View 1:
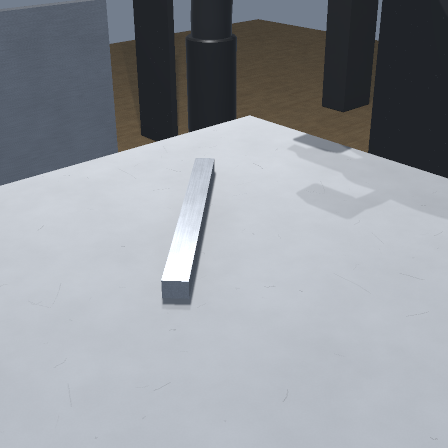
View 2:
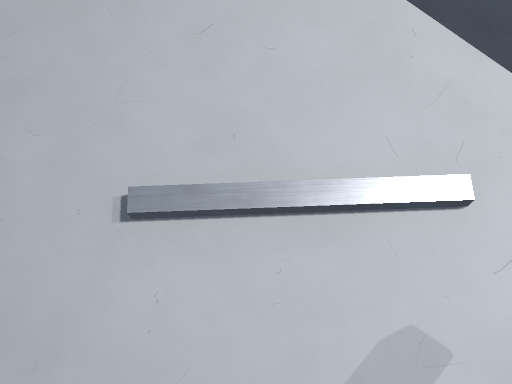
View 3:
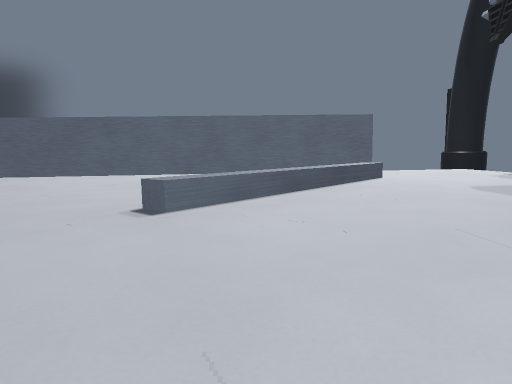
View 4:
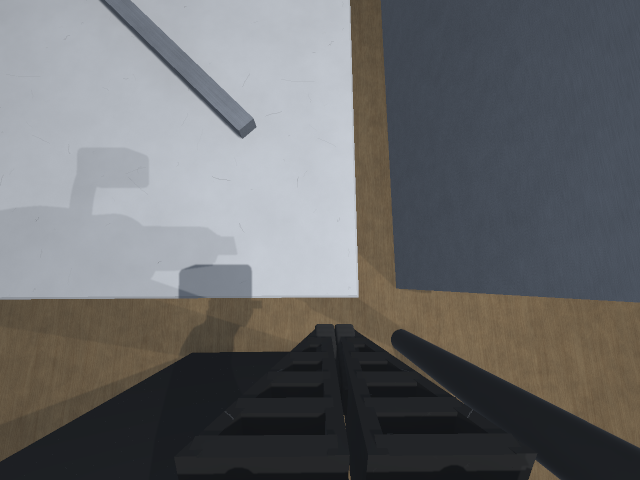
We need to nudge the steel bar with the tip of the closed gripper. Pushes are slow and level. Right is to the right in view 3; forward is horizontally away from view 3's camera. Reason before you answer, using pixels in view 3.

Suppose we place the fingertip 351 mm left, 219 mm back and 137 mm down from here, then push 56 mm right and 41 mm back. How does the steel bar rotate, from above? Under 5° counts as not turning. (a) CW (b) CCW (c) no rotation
Center of mass: (302, 177)
Path: (110, 190) to (202, 198)
Looking along the push, its line passes 108 mm right of the center of mass.
Pushing on the right turns it counterclockwise.
Answer: b
